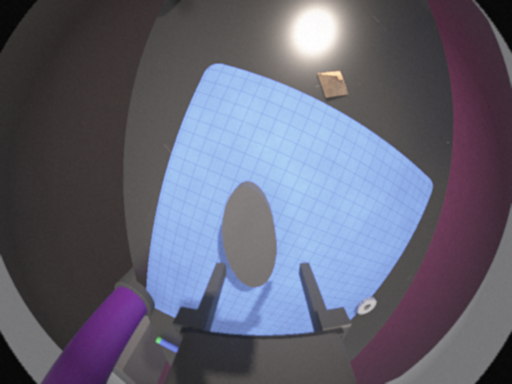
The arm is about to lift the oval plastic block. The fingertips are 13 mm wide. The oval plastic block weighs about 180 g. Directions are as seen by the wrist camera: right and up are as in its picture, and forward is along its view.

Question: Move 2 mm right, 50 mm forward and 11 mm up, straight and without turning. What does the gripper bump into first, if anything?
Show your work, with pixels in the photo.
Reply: Path of the gripper's tip: (262, 268) to (262, 242)
Height above the table: 68 mm to 17 mm
After 32 mm, a finger hits the oval plastic block at (225, 254).
Answer: The oval plastic block
